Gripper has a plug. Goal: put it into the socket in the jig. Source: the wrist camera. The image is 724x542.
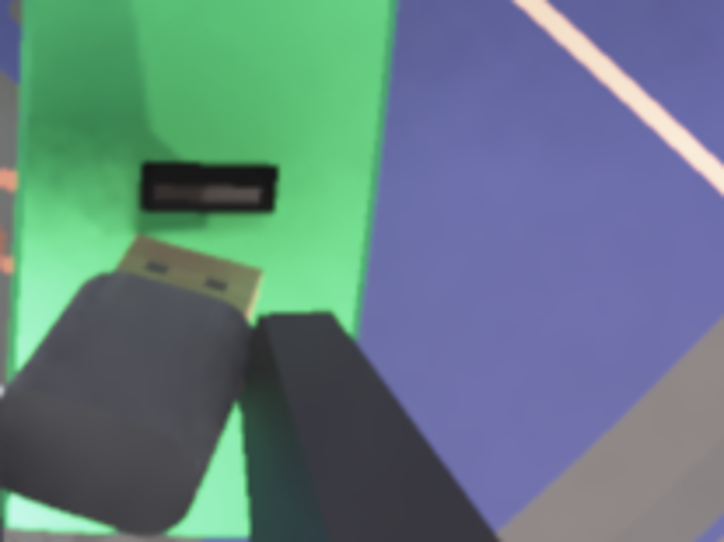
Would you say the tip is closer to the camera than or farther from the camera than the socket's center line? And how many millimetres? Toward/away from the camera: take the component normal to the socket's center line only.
6.0 mm farther
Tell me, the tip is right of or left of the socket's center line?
left
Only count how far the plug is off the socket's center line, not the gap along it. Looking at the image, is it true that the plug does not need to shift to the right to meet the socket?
No
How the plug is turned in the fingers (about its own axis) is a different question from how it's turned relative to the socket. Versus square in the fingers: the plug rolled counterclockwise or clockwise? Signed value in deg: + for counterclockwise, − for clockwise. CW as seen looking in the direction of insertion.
-8
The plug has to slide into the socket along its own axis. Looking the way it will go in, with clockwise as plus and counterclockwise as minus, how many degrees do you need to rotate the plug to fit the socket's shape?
-8°
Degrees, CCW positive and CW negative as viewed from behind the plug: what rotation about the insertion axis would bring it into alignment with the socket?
8°
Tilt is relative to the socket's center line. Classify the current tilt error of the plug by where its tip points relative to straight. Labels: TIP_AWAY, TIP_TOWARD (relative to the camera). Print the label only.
TIP_AWAY
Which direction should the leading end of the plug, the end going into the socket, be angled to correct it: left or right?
left
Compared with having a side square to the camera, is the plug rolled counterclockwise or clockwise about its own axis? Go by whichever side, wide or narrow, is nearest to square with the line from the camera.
counterclockwise
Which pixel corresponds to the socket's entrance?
(208, 188)
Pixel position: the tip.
(195, 271)
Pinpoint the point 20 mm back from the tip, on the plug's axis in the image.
(137, 376)
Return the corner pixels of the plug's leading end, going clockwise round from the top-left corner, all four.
(136, 231), (265, 268), (253, 311), (126, 274)
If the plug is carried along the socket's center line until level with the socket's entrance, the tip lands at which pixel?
(192, 250)
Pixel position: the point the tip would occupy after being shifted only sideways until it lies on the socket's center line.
(212, 207)
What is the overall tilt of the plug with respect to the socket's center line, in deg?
16
